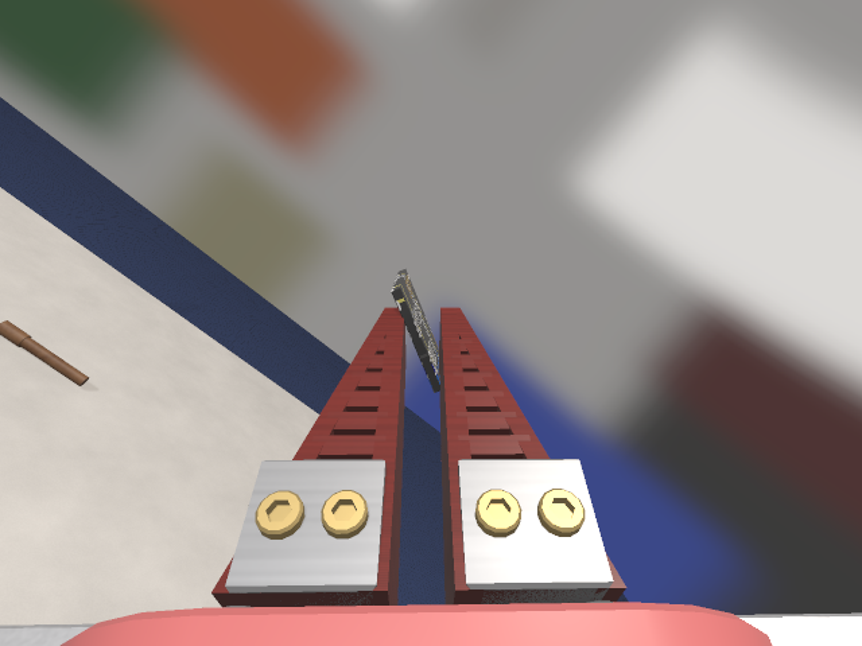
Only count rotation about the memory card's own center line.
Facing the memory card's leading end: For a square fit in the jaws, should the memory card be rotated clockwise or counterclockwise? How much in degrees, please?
counterclockwise, 22°

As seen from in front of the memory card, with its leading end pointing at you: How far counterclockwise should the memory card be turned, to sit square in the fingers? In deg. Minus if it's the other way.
22

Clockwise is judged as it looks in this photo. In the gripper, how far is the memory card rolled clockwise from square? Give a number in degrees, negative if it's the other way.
-22

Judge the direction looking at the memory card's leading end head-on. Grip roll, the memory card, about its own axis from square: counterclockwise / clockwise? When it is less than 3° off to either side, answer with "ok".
clockwise
